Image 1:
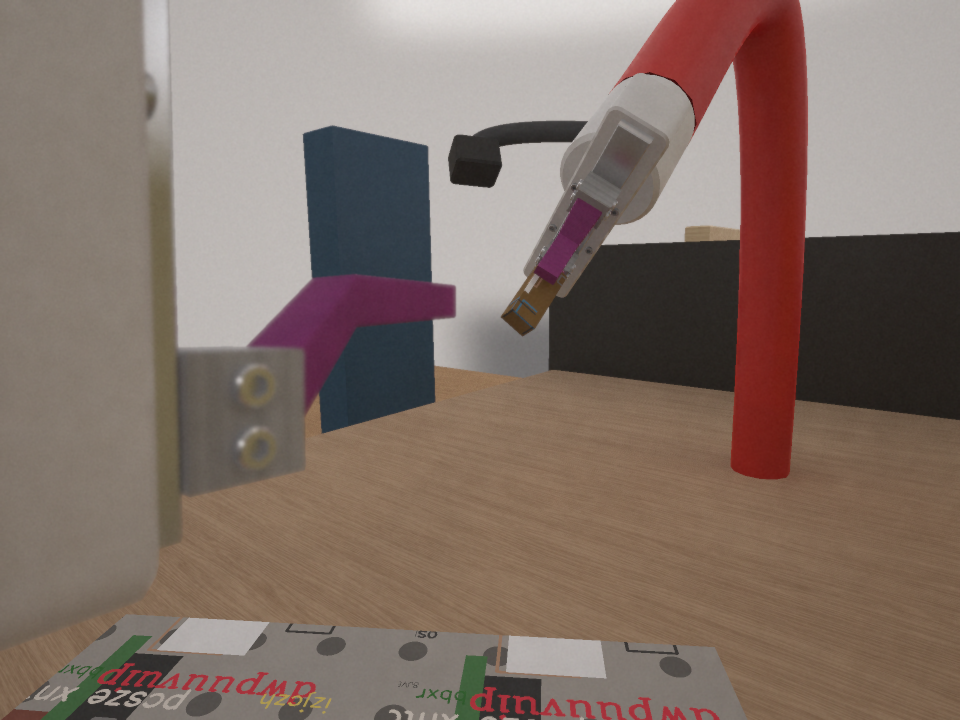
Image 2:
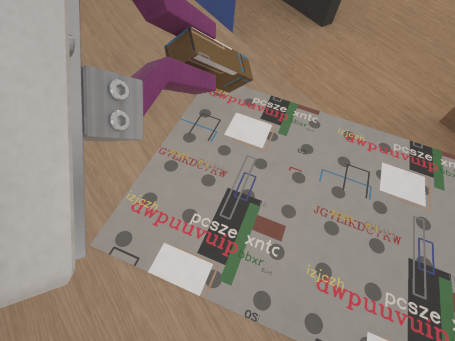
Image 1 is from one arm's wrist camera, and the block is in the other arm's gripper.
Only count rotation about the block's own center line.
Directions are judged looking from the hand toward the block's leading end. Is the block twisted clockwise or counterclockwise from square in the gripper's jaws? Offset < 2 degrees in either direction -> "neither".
counterclockwise
